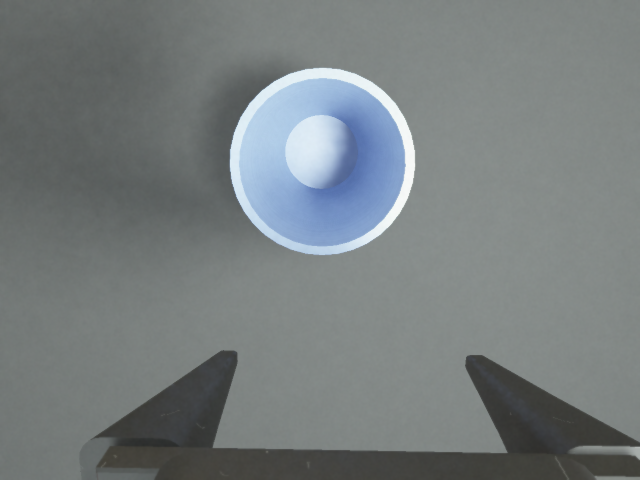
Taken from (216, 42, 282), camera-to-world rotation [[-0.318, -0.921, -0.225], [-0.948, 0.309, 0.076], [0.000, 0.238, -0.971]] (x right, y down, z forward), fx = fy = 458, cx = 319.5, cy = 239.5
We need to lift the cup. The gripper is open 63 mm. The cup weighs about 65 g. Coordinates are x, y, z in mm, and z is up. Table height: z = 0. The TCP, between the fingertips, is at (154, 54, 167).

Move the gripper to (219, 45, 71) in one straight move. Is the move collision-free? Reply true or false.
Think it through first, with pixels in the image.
Path of the gripper's tip: (351, 359) to (312, 123)
Height above the table: 167 mm to 71 mm
After 79 mm, a finger hits the cup at (411, 175).
Answer: false

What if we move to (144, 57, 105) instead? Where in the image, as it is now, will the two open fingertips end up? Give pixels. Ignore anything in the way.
(265, 308) and (417, 311)

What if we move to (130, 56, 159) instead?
(262, 416) and (468, 420)
